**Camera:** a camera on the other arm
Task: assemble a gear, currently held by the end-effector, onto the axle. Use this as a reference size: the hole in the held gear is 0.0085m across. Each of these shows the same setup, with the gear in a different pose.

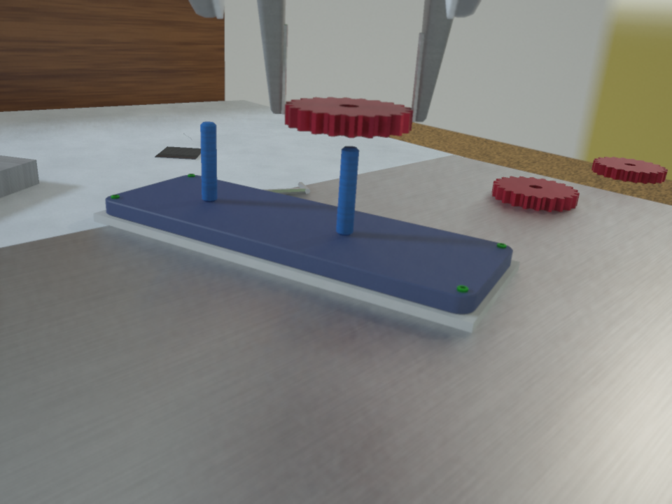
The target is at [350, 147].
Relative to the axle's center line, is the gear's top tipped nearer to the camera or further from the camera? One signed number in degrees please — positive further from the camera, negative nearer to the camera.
0

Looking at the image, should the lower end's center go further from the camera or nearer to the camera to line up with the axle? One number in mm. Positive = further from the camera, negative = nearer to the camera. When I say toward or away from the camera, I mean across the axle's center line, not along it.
1.4

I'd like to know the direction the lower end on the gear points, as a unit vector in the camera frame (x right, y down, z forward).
[-0.05, 0.93, 0.36]

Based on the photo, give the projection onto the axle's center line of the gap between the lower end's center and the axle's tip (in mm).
9.2 mm

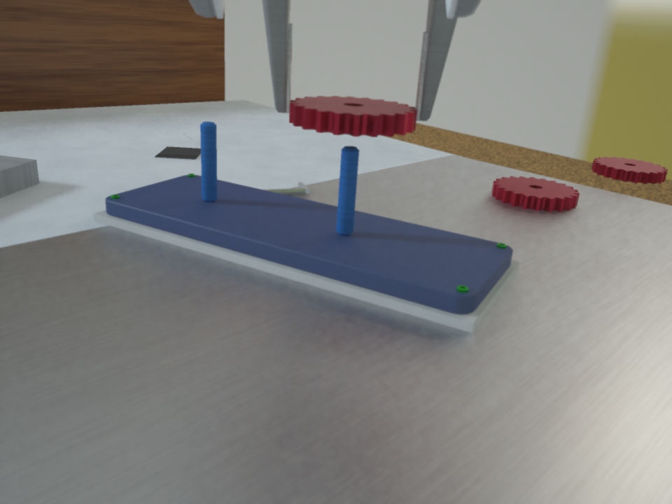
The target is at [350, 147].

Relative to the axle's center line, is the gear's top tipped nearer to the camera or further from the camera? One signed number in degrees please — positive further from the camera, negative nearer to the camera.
0

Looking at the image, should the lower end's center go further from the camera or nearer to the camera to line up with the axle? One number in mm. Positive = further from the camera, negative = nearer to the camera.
0.0

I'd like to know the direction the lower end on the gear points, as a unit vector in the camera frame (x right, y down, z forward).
[-0.06, 0.93, 0.36]

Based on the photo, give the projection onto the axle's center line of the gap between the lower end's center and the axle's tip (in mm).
9.6 mm

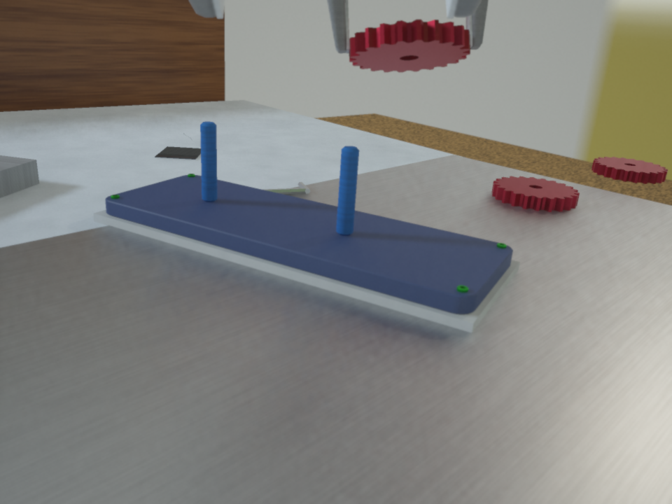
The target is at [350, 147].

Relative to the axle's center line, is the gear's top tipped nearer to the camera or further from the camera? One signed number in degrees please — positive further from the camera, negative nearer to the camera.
18

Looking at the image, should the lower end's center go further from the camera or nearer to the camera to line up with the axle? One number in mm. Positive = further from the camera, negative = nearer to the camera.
-26.0

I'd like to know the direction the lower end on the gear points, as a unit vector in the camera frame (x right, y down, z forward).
[0.03, 1.00, 0.05]

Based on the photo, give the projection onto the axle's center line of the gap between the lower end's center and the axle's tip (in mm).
36.4 mm

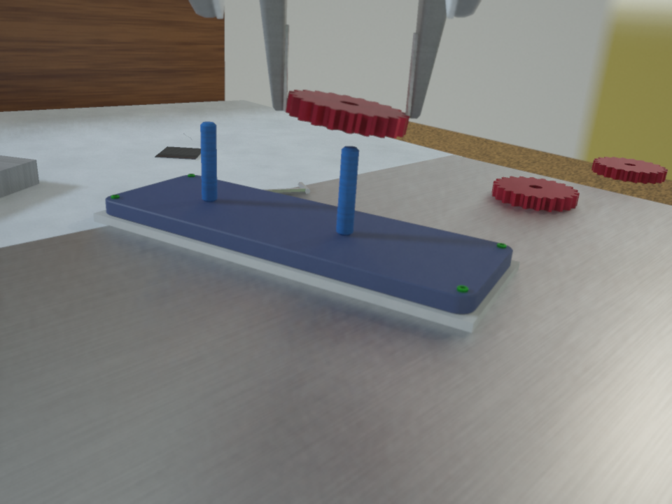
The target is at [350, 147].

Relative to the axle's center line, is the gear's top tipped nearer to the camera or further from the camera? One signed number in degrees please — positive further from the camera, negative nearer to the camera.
0

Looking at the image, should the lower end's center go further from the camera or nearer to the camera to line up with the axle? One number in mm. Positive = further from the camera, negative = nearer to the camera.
-8.9

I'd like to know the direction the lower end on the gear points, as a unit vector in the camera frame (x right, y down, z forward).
[-0.19, 0.91, 0.36]

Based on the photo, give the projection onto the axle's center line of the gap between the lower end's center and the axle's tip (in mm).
8.9 mm

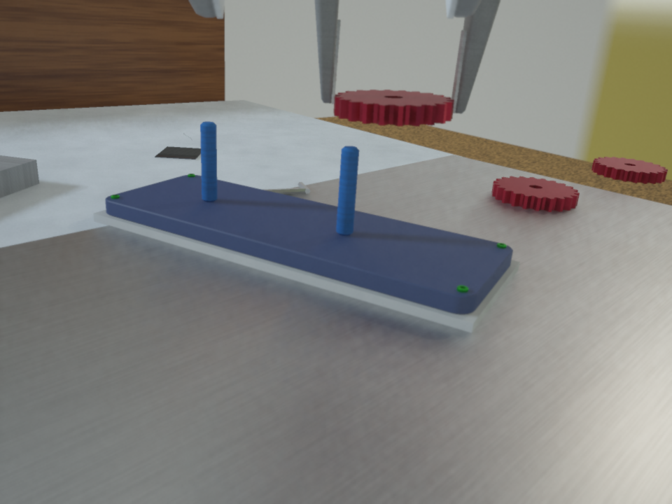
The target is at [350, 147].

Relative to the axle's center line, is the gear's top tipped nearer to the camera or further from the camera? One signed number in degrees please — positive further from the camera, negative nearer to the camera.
0

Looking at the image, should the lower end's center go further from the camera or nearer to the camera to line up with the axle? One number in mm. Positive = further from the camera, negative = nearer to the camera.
-19.9

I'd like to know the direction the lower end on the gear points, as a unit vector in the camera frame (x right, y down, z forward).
[-0.03, 0.93, 0.37]

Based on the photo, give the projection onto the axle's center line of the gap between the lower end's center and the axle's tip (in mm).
11.5 mm

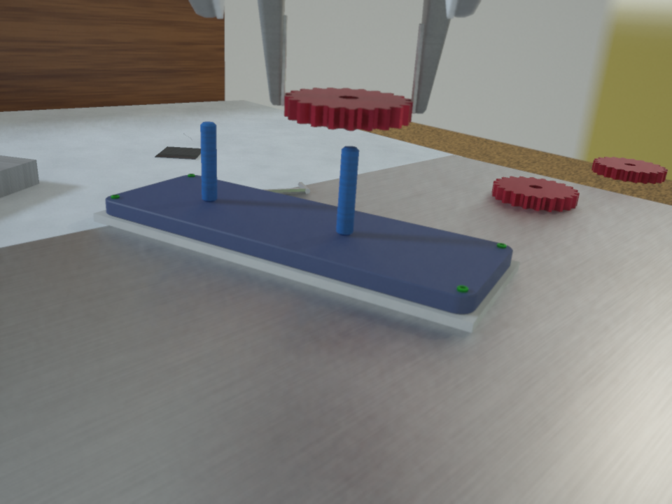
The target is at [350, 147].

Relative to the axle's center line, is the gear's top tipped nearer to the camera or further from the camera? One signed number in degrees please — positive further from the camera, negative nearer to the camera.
-2

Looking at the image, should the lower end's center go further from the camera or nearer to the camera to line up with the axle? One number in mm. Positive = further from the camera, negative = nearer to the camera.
0.7

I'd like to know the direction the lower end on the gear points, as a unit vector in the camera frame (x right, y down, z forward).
[-0.05, 0.92, 0.39]

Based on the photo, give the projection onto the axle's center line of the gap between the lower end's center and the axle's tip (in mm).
12.6 mm

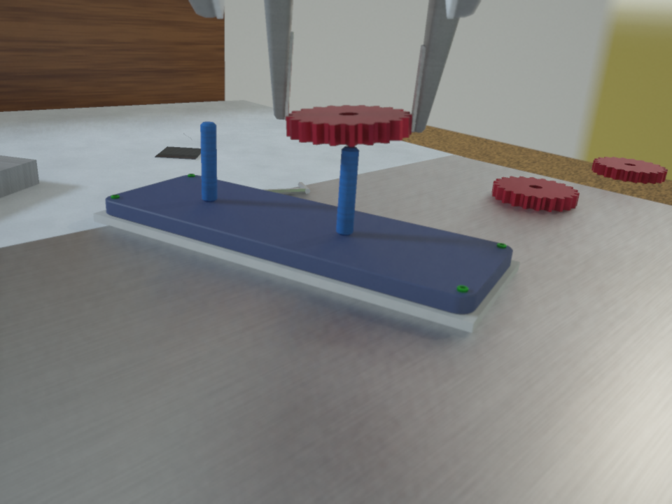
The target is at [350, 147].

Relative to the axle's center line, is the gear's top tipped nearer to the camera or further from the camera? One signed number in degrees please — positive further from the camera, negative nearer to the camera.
0

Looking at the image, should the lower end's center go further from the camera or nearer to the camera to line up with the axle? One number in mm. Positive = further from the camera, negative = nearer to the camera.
-1.5

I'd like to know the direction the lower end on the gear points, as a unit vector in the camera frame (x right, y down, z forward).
[0.01, 0.93, 0.37]

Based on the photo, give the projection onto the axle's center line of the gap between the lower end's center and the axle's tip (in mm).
5.5 mm

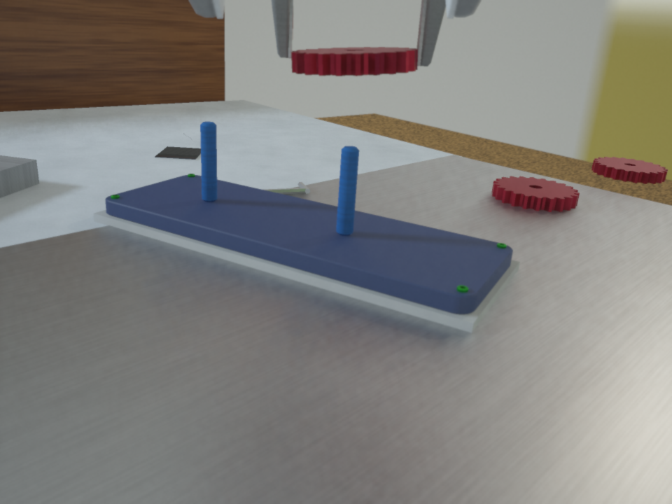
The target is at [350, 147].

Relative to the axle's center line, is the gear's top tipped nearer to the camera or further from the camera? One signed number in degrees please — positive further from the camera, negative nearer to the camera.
0

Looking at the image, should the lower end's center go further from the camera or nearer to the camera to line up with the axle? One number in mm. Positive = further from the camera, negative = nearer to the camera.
-10.5

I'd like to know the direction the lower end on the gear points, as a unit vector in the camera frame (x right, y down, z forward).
[0.02, 0.93, 0.36]

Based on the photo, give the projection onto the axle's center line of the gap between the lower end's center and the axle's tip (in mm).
30.7 mm
